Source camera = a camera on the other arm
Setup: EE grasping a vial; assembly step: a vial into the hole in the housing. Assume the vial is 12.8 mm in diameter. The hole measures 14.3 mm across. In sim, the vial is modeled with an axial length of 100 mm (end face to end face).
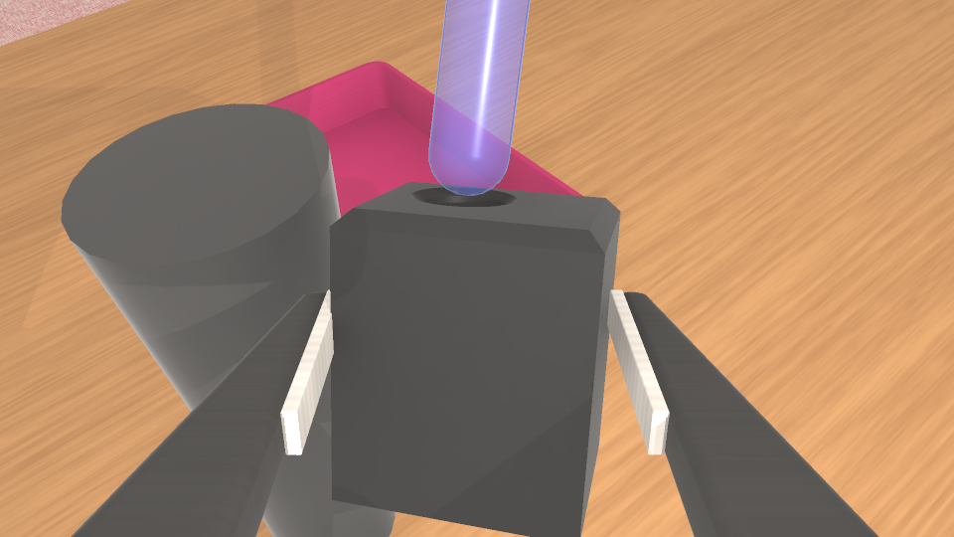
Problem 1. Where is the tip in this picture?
[464, 194]
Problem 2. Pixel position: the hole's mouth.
[464, 196]
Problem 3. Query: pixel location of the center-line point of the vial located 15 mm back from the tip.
[475, 99]
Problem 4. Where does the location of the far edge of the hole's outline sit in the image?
[464, 188]
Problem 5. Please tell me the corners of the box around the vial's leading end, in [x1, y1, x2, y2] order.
[456, 193, 471, 196]
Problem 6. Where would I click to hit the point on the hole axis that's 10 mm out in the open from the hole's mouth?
[466, 133]
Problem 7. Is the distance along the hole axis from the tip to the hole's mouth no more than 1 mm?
yes
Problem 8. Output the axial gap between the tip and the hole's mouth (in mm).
0.3
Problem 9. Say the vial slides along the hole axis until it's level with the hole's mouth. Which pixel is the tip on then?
[464, 196]
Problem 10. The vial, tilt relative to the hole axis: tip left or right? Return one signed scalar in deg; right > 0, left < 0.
-4.9
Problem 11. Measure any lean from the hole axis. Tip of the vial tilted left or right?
Left
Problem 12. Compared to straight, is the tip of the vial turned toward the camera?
Yes
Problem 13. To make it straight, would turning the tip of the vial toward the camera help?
No
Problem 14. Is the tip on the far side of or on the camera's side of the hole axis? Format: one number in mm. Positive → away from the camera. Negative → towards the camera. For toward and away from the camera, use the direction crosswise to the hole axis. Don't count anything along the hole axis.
-0.2
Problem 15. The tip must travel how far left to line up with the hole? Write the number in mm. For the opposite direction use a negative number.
0.0
